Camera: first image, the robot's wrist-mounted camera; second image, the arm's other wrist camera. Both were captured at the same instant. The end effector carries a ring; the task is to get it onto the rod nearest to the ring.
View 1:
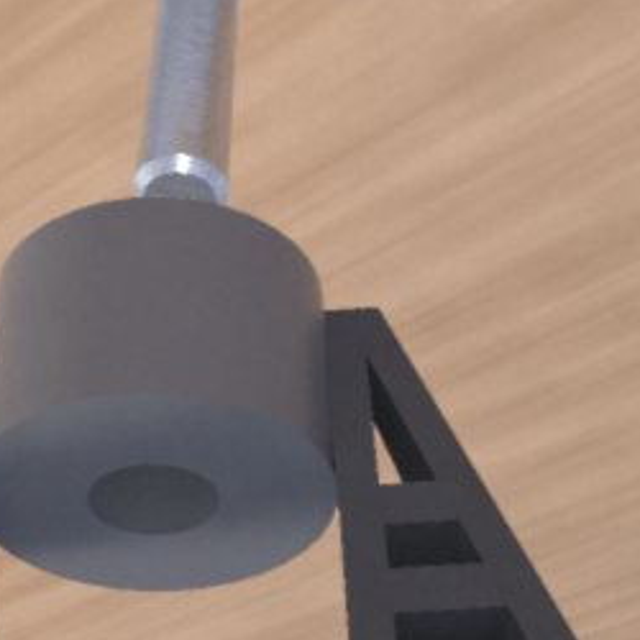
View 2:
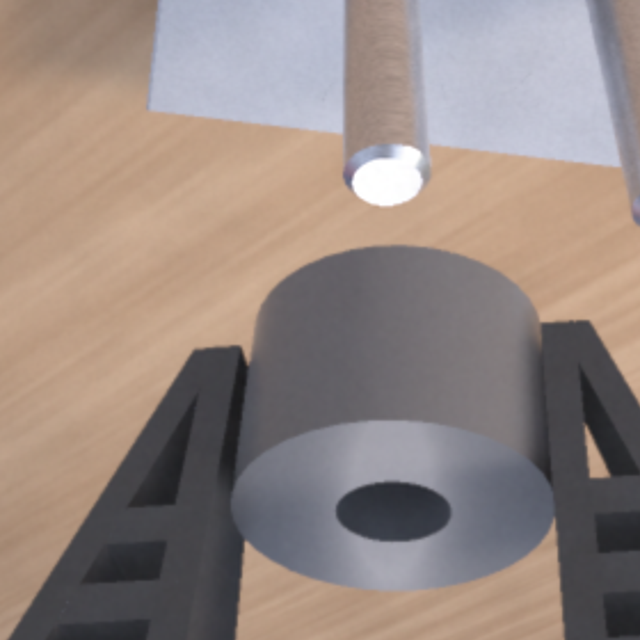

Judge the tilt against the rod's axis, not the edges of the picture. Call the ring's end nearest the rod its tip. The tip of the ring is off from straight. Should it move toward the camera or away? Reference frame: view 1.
away
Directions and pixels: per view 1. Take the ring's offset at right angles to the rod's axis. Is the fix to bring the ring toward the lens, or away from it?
Away from the lens, 3.9 mm.
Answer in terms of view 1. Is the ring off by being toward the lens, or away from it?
Toward the lens, 3.9 mm.
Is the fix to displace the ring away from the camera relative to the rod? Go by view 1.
Yes
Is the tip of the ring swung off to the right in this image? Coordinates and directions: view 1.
No.
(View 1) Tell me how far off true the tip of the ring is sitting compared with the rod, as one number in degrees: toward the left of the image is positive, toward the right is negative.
3°
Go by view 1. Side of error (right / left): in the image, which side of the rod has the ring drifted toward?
Left
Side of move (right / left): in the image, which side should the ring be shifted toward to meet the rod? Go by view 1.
Right
